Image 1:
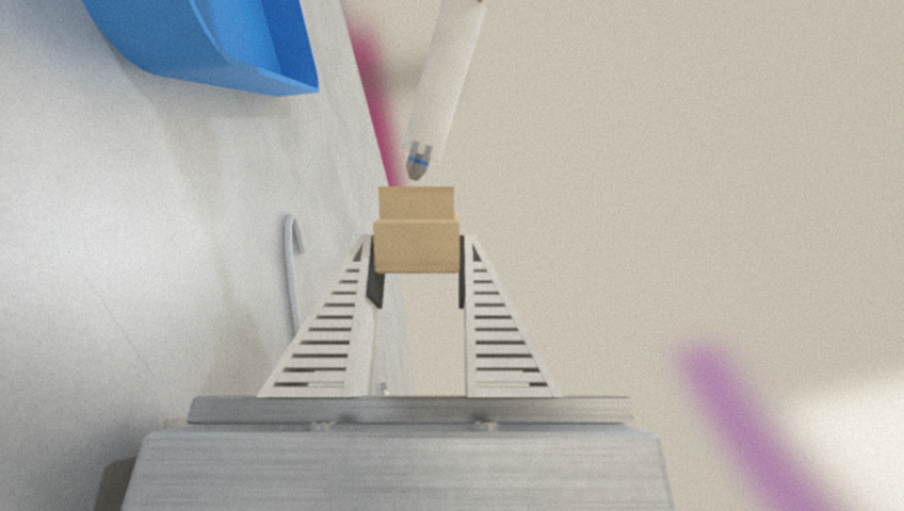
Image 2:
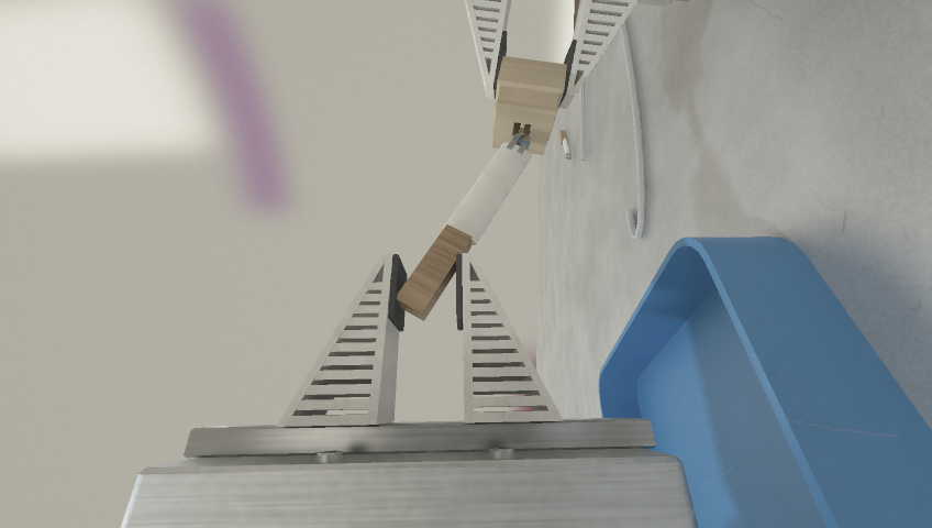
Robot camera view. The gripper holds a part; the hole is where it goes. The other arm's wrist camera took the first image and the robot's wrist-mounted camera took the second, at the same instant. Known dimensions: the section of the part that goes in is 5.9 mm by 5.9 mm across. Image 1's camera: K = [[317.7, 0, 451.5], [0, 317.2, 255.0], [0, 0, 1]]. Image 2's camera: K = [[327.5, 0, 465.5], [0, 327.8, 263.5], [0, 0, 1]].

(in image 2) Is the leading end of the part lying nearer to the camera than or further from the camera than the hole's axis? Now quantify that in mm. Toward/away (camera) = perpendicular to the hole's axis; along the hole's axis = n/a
further, 1 mm

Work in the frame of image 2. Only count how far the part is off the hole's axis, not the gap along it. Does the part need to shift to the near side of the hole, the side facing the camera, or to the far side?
near

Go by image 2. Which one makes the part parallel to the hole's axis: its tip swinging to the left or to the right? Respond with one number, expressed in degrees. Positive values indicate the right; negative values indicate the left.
-18

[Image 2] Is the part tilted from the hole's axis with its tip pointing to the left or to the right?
right

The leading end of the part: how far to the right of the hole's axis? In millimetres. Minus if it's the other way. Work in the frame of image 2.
2

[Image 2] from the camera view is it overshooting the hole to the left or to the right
to the right

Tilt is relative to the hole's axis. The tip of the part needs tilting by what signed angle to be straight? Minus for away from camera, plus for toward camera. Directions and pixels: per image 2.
+2°

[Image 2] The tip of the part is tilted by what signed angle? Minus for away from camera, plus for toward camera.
-2°
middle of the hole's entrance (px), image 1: (419, 186)
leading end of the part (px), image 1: (413, 180)
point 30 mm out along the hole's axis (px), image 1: (417, 78)
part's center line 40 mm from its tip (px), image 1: (454, 37)
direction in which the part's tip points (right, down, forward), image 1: [-0.31, 0.92, 0.22]
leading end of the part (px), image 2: (525, 137)
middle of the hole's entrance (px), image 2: (521, 131)
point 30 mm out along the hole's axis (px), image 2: (510, 195)
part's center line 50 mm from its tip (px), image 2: (458, 238)
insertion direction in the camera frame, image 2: [0.20, -0.89, 0.42]
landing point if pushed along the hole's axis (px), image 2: (526, 133)
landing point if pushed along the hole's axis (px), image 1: (413, 186)

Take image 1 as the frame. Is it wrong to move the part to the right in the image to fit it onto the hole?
No

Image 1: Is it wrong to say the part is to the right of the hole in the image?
Yes
